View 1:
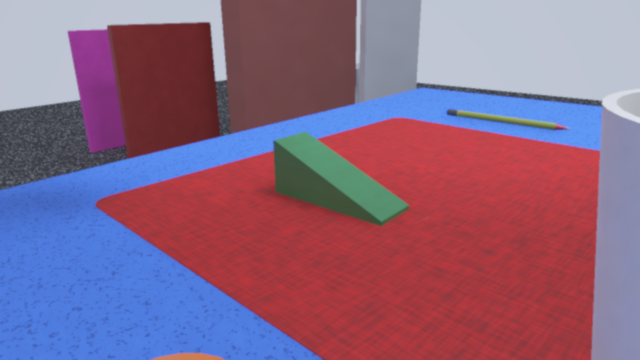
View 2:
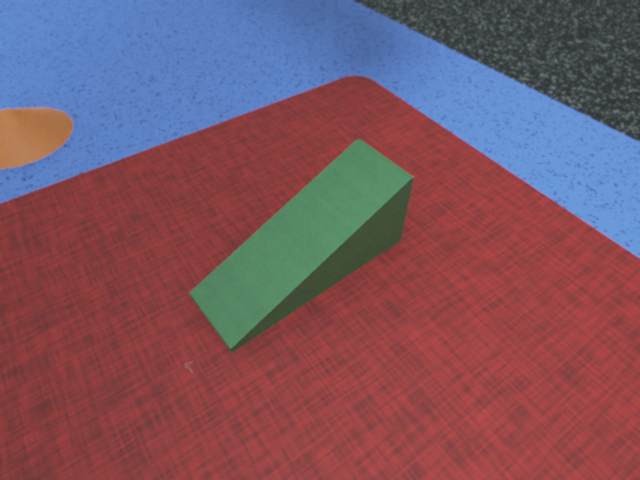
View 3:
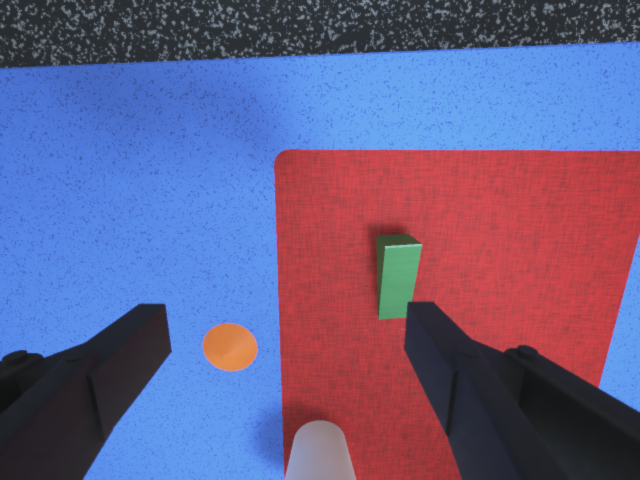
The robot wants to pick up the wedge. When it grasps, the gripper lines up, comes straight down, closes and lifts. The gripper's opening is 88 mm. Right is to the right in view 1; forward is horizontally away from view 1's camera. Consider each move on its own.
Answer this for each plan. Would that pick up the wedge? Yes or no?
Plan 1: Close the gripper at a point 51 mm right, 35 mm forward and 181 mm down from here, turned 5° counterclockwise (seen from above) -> Yes
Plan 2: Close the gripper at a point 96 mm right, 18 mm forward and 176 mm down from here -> Yes
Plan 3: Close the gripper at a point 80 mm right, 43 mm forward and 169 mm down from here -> Yes
